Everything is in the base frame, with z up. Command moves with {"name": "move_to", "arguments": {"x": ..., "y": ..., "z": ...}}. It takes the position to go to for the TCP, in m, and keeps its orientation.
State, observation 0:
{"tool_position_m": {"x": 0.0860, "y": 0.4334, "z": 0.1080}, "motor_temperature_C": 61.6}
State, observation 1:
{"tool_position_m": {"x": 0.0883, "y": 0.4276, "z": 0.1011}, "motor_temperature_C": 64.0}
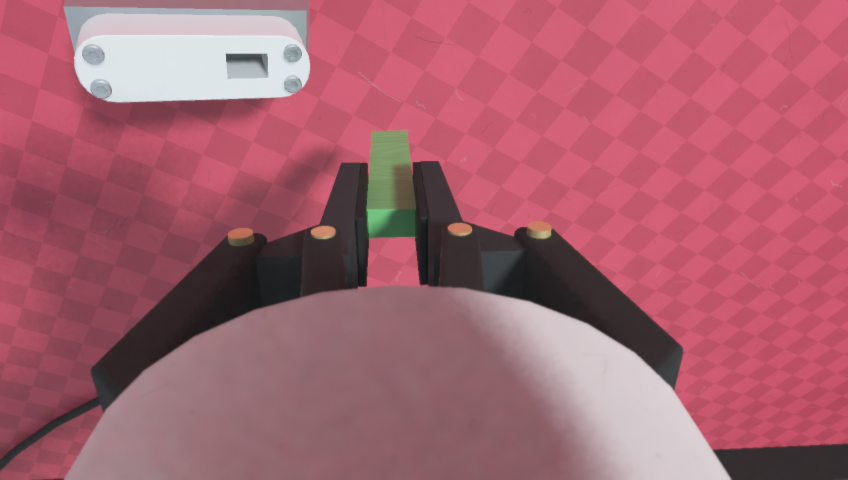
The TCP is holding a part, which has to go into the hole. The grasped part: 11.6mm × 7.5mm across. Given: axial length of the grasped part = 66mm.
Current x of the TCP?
0.0883
